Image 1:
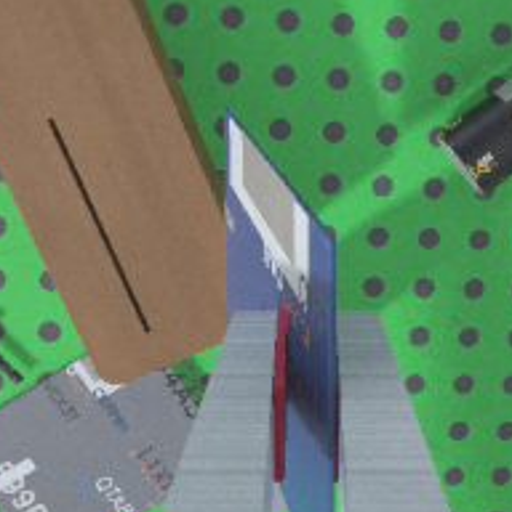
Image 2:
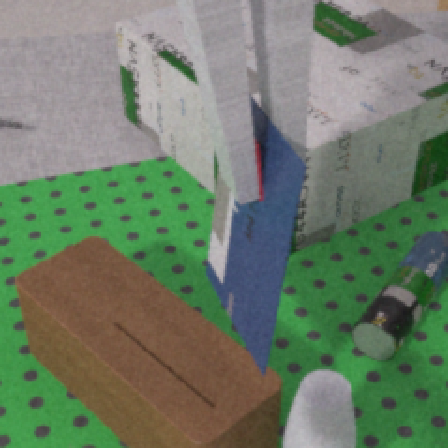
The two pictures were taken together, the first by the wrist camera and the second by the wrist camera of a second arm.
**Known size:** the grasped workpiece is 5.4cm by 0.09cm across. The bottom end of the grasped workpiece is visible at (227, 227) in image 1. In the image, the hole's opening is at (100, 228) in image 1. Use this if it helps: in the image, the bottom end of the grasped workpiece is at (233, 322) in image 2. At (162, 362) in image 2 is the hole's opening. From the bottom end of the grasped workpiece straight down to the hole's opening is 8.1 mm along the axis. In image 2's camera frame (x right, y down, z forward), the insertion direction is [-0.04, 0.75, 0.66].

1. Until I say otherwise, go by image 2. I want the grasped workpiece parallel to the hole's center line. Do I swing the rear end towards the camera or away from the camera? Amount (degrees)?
towards, 1 degree
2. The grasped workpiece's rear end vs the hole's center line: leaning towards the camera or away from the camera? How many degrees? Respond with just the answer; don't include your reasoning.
away, 1 degree
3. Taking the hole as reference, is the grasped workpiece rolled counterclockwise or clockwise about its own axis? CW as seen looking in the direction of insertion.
clockwise
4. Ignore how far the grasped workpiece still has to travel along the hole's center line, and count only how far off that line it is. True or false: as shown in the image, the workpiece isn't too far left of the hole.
True
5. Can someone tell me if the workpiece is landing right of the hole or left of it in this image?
It's landing right of it.
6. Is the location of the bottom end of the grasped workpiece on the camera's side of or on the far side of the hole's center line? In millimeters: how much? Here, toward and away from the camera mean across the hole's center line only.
far side, 11 mm
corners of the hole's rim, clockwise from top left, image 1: (49, 124), (54, 121), (149, 327), (144, 329)
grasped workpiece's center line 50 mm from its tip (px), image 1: (274, 322)
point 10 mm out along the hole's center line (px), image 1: (96, 243)
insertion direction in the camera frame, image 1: [-0.13, -0.17, 0.98]
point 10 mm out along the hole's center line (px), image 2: (160, 343)
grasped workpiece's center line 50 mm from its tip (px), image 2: (251, 211)
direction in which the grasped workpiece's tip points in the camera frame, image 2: [-0.14, 0.76, 0.64]
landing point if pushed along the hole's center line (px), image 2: (233, 338)
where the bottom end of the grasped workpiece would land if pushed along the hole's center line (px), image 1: (226, 216)
